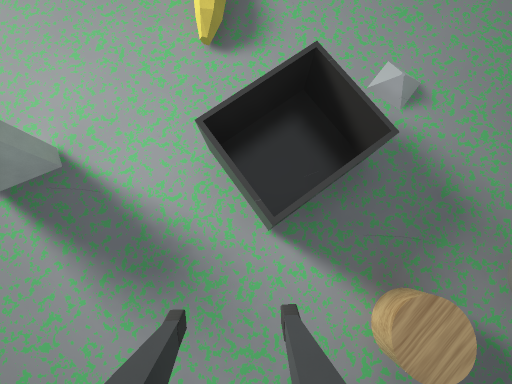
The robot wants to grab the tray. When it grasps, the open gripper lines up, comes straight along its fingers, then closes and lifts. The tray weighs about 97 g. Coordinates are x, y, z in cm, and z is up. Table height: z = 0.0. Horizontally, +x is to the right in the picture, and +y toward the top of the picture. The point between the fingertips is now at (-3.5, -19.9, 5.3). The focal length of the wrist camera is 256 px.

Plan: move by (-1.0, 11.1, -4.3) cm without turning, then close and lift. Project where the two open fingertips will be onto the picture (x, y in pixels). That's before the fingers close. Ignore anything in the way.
(195, 162) and (262, 159)

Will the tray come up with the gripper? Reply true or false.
true
